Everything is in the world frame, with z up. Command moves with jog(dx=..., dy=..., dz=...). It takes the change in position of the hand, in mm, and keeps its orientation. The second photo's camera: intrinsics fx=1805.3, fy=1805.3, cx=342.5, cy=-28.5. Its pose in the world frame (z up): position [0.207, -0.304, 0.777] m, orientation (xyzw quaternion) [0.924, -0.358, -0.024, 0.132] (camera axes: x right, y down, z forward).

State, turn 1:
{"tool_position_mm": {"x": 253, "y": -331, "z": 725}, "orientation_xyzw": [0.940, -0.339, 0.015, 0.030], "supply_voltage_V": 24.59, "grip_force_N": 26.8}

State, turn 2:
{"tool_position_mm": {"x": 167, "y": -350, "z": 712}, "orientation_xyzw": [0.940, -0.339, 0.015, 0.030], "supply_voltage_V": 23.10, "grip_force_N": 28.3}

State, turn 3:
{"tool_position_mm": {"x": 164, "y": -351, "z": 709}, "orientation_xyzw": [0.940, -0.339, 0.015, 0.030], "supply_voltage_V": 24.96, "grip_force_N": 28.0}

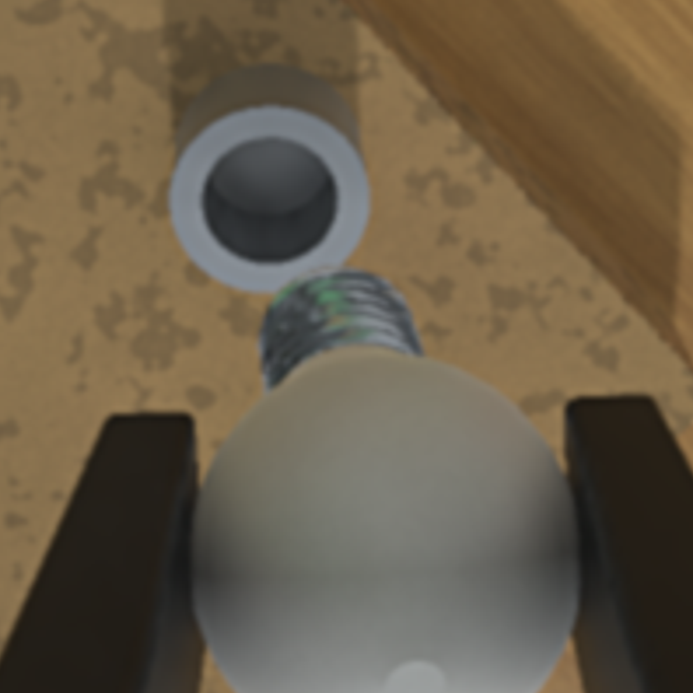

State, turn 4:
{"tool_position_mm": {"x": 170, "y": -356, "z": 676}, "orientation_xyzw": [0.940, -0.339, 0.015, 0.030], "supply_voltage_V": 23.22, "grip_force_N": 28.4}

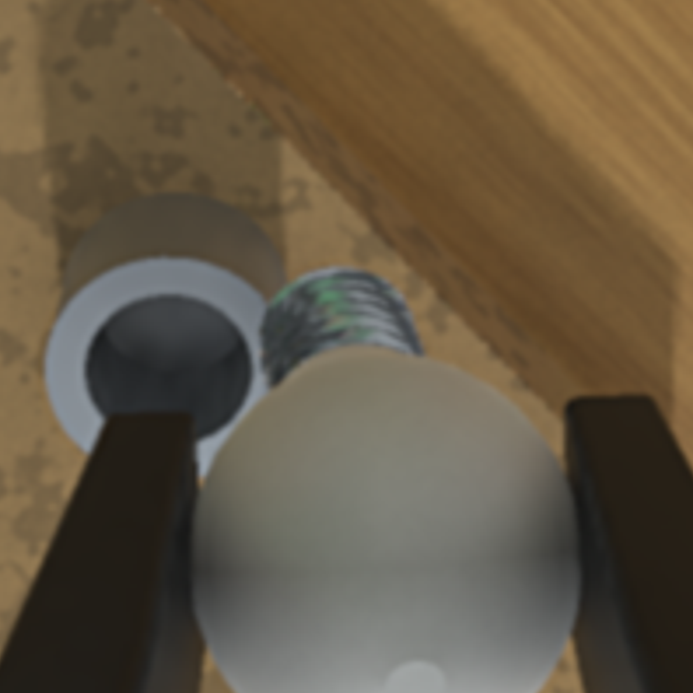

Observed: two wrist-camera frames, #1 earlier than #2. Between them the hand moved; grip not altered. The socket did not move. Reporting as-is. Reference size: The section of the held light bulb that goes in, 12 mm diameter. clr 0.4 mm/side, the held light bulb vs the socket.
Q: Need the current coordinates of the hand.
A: {"x": 170, "y": -356, "z": 676}

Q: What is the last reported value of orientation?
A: [0.940, -0.339, 0.015, 0.030]

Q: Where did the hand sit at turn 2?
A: {"x": 167, "y": -350, "z": 712}

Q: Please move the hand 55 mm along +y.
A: jog(dx=0, dy=55, dz=0)
